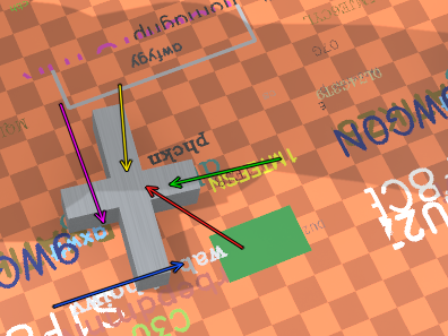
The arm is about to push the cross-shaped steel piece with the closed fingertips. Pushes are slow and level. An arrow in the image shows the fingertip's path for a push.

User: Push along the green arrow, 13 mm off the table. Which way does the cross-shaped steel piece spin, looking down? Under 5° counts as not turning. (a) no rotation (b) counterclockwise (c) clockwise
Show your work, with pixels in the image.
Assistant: The push goes from (280, 158) to (170, 184).
In the image, it goes mostly left.
The center of mass is at (130, 196).
The push's line passes through the center of mass.
Pushing left, through the center of mass, slides it with almost no turn.
Answer: a
